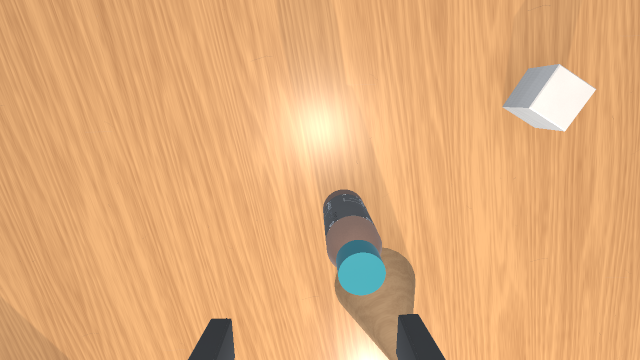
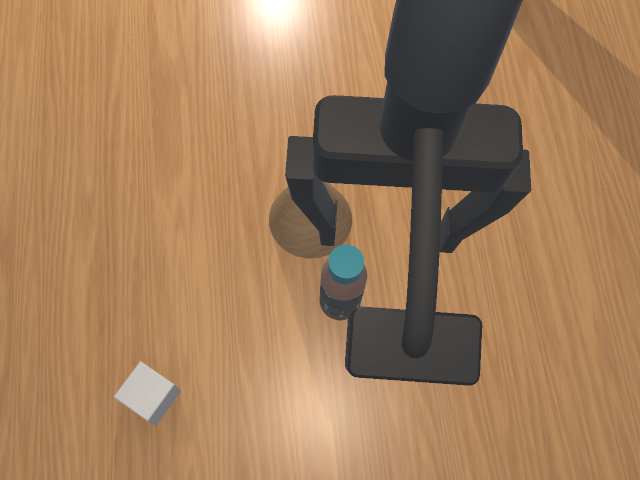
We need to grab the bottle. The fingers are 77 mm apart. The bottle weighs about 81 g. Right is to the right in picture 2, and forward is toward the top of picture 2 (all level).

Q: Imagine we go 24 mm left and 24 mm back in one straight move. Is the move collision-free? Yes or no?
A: Yes
